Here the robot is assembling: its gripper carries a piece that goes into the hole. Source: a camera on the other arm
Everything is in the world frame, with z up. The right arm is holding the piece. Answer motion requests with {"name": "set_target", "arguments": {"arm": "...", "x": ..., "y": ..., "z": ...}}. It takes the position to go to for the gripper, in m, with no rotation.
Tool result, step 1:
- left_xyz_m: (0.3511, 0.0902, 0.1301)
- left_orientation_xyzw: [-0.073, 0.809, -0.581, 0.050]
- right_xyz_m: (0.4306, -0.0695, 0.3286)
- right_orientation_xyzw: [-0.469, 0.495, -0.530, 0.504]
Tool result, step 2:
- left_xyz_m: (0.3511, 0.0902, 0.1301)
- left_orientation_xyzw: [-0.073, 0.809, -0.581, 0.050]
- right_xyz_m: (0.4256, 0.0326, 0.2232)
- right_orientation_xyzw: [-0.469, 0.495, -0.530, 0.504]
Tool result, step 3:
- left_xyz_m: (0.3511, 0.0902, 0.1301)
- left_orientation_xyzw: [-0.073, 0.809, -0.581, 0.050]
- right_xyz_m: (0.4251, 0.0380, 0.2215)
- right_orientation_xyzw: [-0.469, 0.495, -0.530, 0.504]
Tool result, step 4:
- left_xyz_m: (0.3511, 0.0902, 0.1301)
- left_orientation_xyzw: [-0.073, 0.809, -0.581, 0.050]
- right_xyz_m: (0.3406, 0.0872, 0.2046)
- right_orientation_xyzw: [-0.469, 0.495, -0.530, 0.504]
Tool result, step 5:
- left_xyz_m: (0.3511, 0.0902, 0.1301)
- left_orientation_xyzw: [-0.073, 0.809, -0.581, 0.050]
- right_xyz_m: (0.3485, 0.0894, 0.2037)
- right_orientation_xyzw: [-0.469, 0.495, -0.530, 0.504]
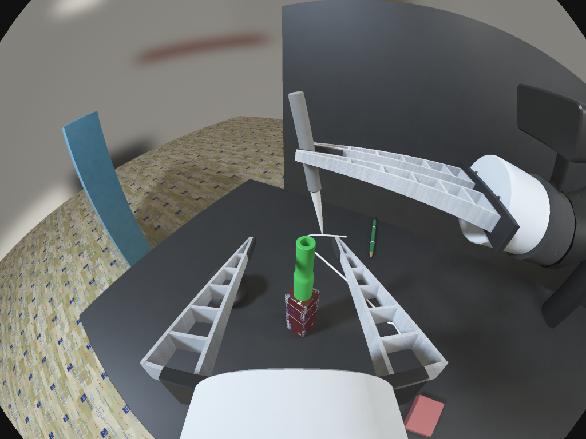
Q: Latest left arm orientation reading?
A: [-0.073, 0.809, -0.581, 0.050]

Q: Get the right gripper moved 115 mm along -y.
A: {"name": "set_target", "arguments": {"arm": "right", "x": 0.3485, "y": -0.0256, "z": 0.2037}}

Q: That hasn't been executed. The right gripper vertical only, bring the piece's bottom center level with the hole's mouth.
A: {"name": "set_target", "arguments": {"arm": "right", "x": 0.3485, "y": 0.0894, "z": 0.1880}}
